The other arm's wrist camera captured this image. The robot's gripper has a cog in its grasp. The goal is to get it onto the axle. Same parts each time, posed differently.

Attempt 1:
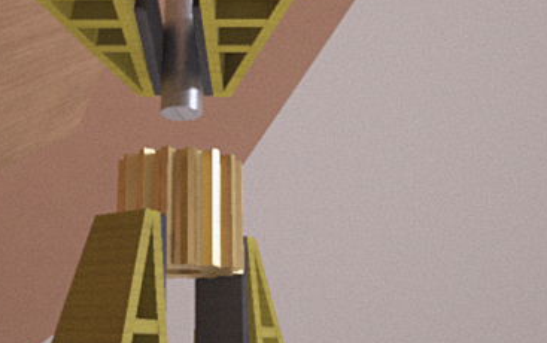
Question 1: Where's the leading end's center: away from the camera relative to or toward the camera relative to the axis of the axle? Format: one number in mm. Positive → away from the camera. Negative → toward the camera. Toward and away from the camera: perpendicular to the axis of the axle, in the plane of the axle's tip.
0.0
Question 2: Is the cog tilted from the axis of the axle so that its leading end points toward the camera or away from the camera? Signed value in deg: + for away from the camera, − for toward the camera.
0
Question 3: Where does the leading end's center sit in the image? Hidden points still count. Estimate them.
x=180, y=164
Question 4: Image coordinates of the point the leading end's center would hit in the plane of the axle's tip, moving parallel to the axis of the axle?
x=180, y=113

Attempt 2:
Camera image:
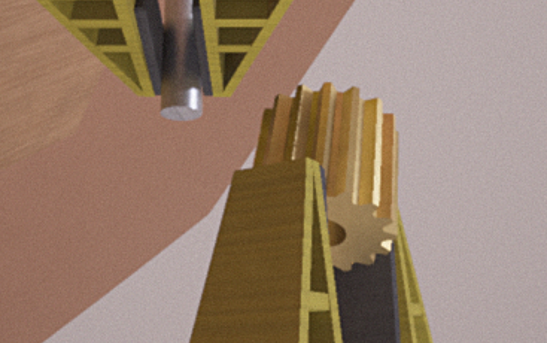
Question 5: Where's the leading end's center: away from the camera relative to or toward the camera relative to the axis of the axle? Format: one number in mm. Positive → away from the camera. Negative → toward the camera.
-16.1
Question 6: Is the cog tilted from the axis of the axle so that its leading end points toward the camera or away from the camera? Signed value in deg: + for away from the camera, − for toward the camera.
22
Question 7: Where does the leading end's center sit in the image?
x=329, y=131
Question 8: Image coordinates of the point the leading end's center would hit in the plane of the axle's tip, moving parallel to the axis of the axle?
x=325, y=79

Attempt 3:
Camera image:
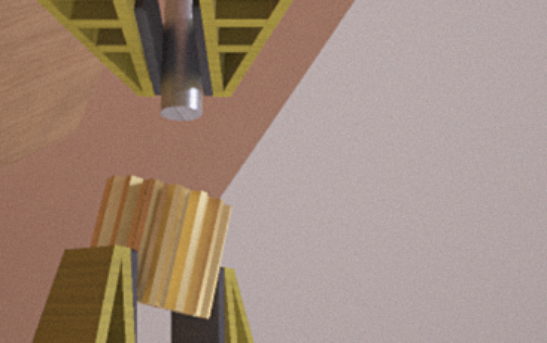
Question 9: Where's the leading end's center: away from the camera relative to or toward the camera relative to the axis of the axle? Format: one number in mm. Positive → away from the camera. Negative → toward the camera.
-3.0
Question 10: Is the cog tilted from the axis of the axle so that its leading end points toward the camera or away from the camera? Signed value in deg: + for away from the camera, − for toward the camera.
-3
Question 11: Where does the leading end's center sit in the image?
x=169, y=194
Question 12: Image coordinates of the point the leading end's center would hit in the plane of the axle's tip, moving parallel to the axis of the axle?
x=171, y=108

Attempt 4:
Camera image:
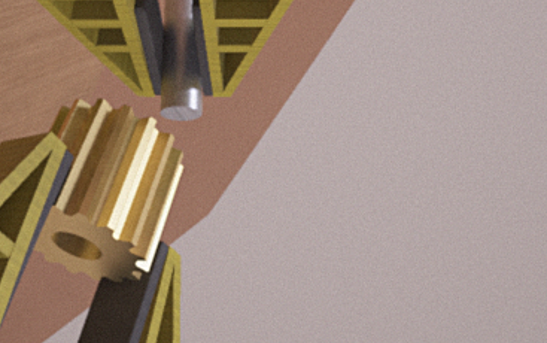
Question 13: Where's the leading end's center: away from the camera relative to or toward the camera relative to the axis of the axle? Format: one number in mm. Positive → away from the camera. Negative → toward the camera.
-13.2
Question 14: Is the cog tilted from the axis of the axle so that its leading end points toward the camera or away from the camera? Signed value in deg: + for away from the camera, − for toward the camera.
17
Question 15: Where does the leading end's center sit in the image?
x=117, y=144
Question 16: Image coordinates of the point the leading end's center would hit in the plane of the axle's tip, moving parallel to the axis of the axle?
x=121, y=86

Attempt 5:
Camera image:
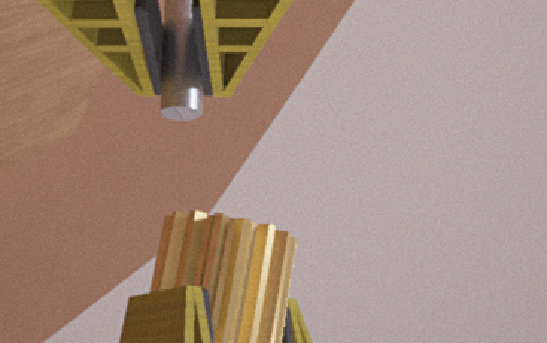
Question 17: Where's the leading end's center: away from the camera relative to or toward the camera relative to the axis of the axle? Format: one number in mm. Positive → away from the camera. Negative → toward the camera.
-6.4
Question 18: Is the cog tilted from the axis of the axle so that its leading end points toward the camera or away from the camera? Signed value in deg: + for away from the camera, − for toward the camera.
1
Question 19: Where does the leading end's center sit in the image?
x=230, y=230
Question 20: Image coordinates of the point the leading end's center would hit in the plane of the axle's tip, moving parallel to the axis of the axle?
x=228, y=102

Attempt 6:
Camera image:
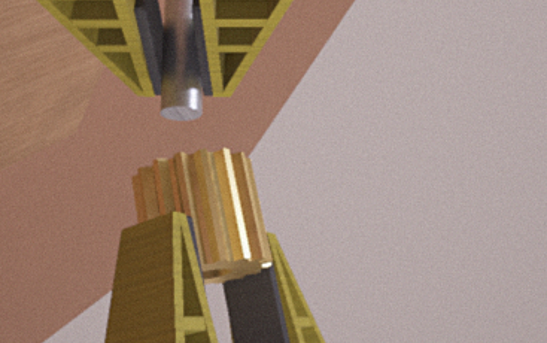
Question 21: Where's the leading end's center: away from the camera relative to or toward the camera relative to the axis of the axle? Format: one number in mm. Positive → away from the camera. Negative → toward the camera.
2.9
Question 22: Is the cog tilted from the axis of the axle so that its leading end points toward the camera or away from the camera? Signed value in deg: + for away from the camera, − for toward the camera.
4
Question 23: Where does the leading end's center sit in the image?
x=191, y=172
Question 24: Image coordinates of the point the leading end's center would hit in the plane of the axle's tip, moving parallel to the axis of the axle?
x=192, y=118

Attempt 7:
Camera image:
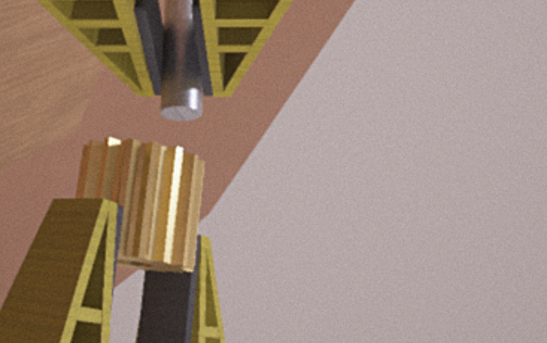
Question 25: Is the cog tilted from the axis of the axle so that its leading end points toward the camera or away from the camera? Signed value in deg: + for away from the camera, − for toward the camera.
-2
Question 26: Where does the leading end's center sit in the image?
x=143, y=156
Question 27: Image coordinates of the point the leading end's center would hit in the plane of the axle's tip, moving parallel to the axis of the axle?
x=145, y=113
